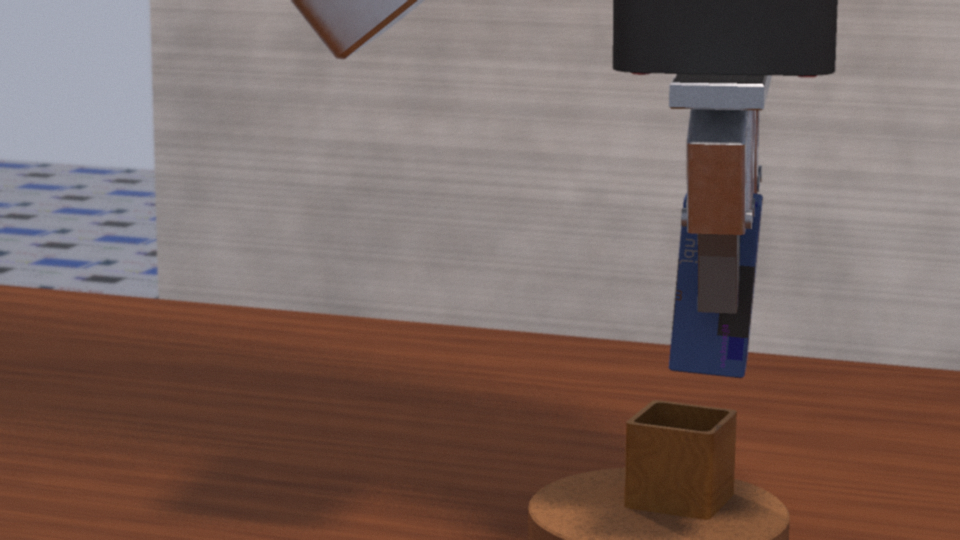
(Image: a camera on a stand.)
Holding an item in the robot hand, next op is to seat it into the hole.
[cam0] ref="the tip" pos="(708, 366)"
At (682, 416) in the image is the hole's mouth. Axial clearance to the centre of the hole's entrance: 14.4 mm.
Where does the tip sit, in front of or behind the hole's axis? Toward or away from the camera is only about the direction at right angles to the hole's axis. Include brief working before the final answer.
Tip at (708, 366), hole at (682, 416)
Gap along the axis ≈ 14.4 mm
Pushed straight in, it lands at (706, 419)
Its miss has a component of 2.1 px toward the viewer
Scale that way ≈ 1.11 px/mm
Offset = 2.1 / 1.11 = 1.9 mm
Answer: In front
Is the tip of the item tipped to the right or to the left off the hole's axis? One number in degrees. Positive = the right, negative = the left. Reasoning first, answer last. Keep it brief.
Tip at (708, 366)
10 mm back along its center line: (711, 328)
If it were straight, that would be at (709, 328)
The difference has a component of 2.2 px to the right
At about 3.93 px/mm, that's 2.2 / 3.93 = 0.6 mm
Its top leans asin(0.6 / 10) = 3° that way, so its tip points to the left
Answer: -3
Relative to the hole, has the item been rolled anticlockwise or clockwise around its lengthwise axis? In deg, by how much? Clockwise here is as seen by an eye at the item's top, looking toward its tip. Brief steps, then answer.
Across its tip, its midline runs from (672, 362) to (743, 370)
Matched to the hole, that would run from (674, 360) to (742, 371)
So it's rolled about 13° anticlockwise
Answer: Anticlockwise, 13 deg
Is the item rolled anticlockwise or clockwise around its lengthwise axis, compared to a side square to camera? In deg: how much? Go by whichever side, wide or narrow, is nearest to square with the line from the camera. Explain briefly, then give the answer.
Across its tip, its midline runs from (672, 362) to (743, 370)
Square to the camera, that would run from (672, 362) to (743, 369)
So it's rolled about 2° clockwise
Answer: Clockwise, 2 deg
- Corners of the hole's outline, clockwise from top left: (631, 422), (657, 401), (731, 411), (708, 432)
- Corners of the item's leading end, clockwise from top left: (675, 354), (745, 361), (742, 378), (670, 370)
